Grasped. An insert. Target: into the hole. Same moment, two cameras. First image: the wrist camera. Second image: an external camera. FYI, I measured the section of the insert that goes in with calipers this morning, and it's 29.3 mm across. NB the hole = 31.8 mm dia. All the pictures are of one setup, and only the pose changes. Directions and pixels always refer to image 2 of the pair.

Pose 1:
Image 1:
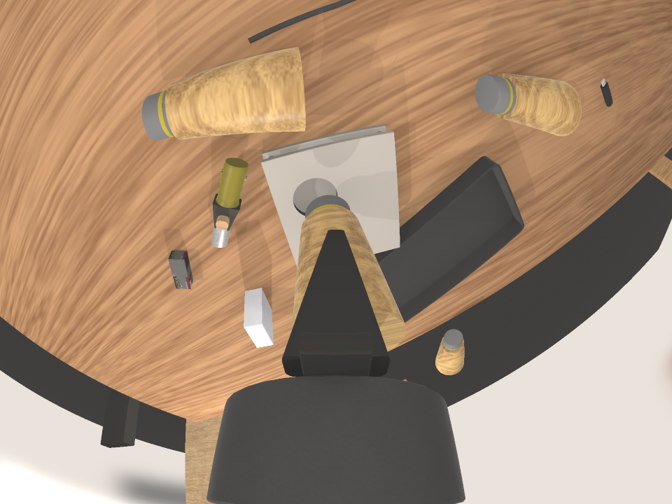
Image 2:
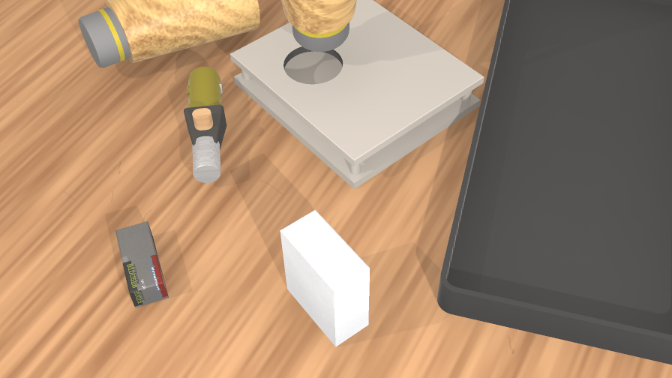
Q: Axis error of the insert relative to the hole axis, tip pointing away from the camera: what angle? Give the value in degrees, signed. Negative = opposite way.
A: 7

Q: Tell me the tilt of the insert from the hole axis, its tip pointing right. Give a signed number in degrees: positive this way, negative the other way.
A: 0

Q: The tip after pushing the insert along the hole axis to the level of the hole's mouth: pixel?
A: (322, 60)

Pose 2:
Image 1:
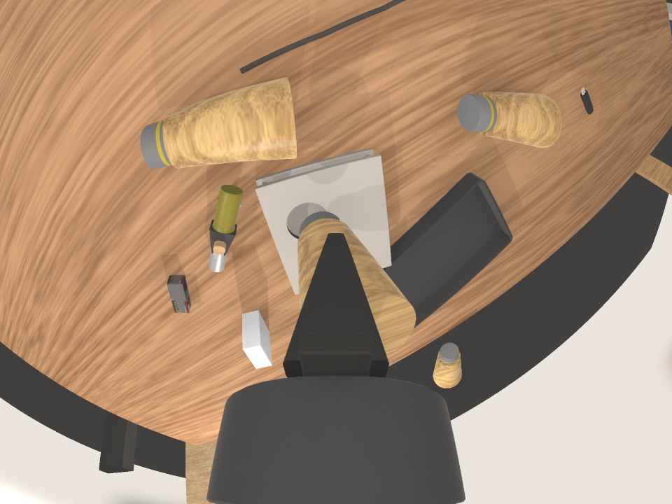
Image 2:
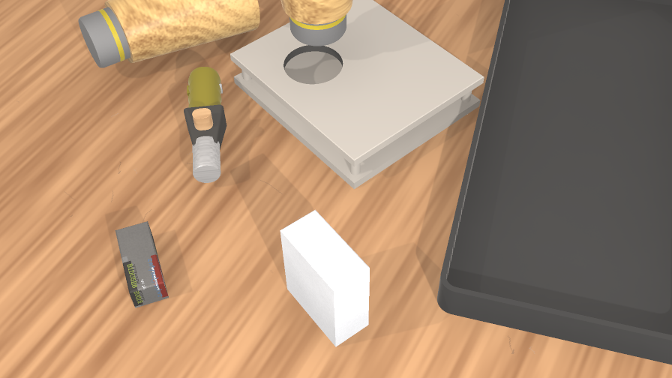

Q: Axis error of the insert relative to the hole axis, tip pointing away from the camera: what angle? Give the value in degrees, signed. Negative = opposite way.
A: 0

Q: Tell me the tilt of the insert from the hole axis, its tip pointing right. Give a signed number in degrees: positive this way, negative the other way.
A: 0

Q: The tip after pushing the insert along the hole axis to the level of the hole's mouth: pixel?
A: (319, 56)

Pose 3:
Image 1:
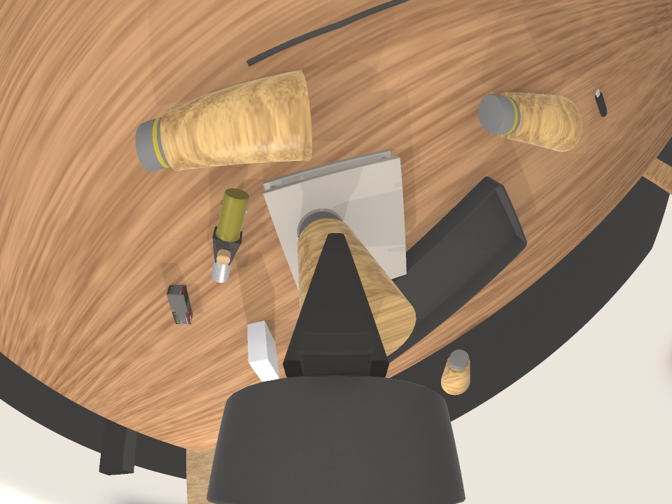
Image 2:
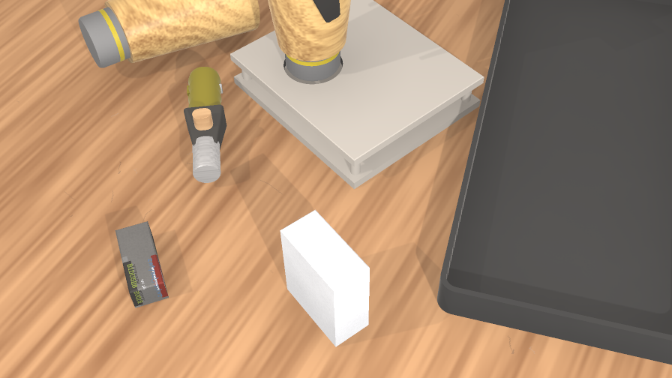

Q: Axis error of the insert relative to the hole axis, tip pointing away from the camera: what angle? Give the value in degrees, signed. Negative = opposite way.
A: 0

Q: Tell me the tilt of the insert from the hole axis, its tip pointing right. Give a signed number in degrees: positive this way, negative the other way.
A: 0

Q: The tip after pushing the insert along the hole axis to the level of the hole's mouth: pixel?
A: (313, 64)

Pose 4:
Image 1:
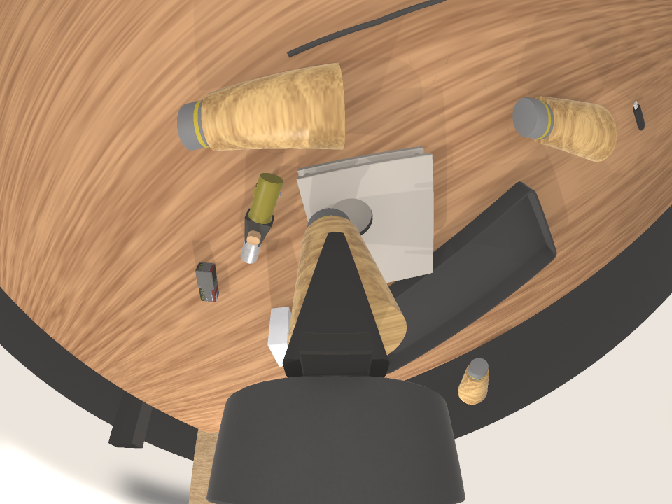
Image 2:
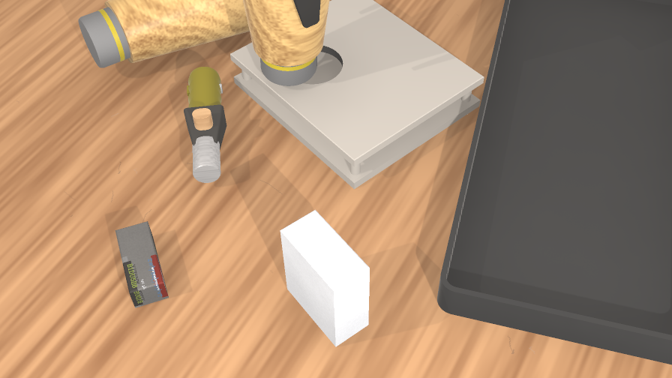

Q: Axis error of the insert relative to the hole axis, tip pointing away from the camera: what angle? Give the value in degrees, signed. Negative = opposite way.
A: 1

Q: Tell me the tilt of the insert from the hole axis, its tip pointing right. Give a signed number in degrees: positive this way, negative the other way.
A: -2

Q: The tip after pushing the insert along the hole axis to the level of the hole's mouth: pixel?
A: (289, 75)

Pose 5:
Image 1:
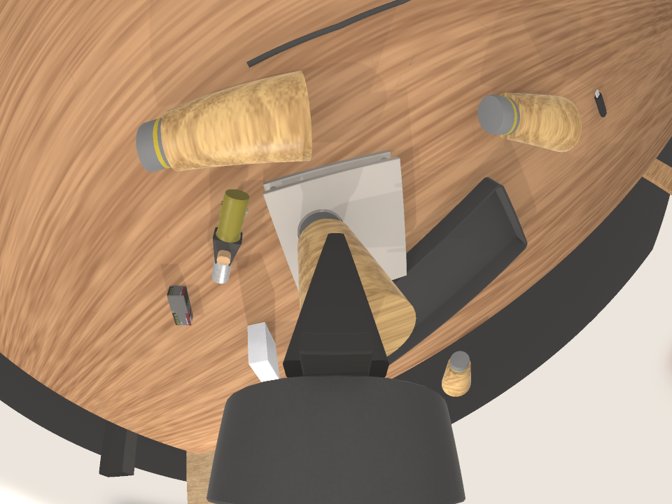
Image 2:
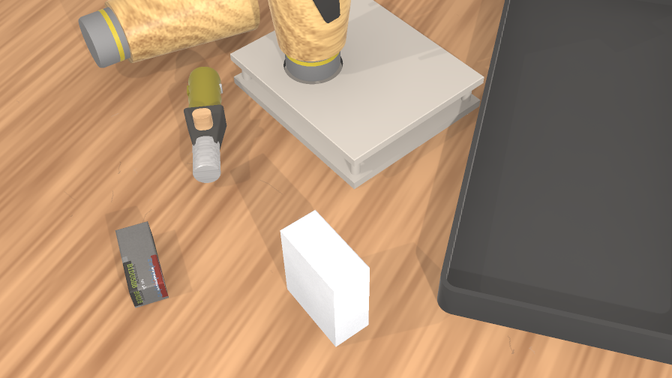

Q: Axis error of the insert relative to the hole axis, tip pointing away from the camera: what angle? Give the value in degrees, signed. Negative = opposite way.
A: 0

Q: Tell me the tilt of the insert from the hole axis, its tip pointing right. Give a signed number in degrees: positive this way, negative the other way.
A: 0

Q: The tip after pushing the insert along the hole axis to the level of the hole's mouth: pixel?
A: (313, 63)
